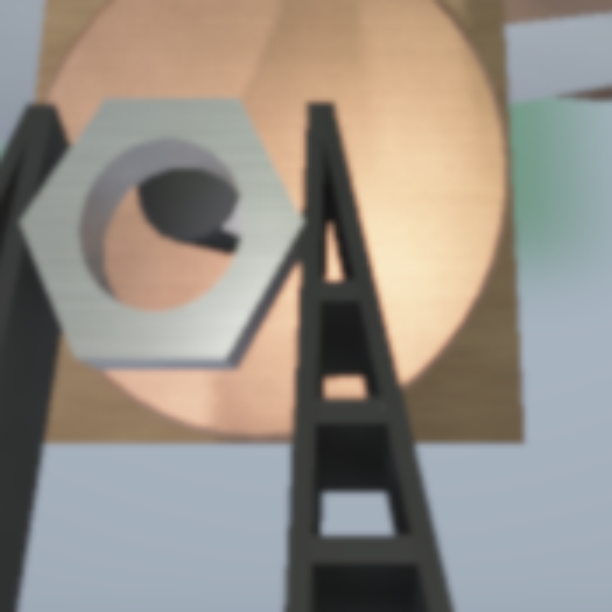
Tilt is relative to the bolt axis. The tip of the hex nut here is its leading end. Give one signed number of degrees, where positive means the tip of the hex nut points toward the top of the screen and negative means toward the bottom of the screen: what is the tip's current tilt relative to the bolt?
-7.3

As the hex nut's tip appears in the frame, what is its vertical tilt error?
Tip tilted down

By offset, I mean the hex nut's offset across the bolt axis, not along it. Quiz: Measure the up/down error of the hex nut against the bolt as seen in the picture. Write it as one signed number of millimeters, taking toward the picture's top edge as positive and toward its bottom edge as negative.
-7.0 mm

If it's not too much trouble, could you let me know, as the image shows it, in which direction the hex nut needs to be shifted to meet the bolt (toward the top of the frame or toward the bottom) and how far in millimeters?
Toward the top of the frame, 7.0 mm

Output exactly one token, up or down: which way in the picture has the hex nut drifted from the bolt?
down

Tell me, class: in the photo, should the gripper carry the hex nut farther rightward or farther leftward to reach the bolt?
It should carry it farther leftward.

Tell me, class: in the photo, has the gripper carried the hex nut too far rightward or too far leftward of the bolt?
It has carried it too far rightward.
